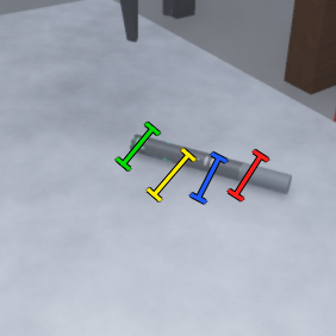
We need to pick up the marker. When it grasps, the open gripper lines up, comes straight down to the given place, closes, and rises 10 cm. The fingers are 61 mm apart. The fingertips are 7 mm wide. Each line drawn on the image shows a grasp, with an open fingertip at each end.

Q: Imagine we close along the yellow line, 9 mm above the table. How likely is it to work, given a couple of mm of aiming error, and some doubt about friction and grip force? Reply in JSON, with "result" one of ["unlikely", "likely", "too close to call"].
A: {"result": "unlikely"}
